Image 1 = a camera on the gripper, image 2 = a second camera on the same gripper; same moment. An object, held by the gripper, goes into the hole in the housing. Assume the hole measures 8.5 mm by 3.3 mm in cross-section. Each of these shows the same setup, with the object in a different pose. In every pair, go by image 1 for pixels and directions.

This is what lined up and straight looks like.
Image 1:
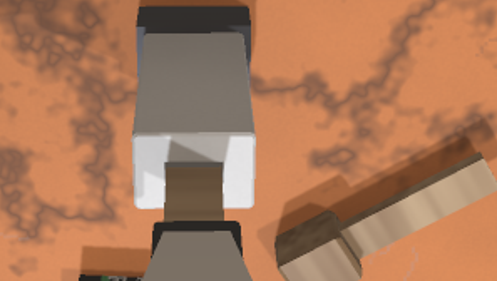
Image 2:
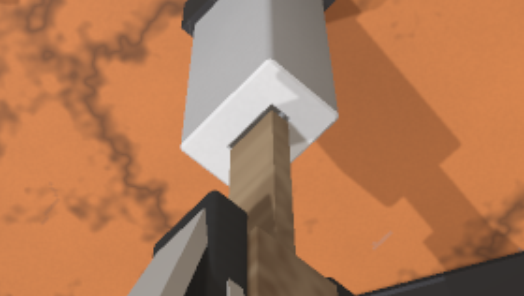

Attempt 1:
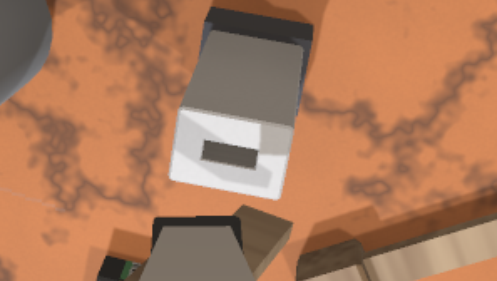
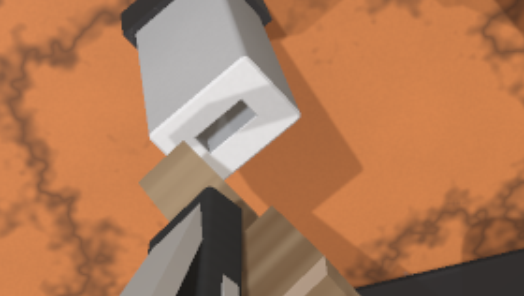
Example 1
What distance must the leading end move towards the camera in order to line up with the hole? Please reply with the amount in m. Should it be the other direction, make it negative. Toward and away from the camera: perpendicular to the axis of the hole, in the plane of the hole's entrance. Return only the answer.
0.0051

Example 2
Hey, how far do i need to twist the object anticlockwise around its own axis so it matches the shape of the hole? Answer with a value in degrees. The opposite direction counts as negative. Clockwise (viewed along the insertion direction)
3
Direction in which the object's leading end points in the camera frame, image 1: [0.36, -0.26, 0.90]

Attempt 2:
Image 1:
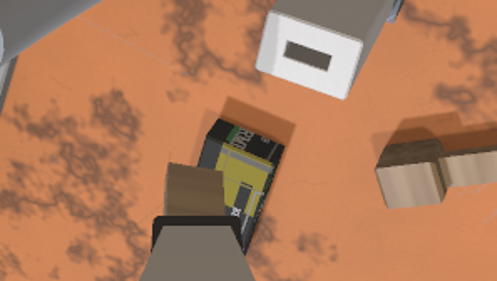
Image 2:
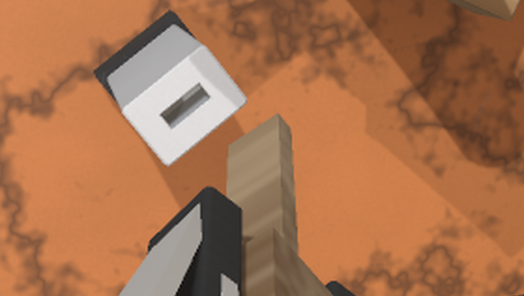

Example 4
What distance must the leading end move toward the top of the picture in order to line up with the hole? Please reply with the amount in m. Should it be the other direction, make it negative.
-0.0008

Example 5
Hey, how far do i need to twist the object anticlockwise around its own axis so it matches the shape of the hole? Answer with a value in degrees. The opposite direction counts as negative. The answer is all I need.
0
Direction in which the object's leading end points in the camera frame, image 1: [0.00, -0.46, 0.89]
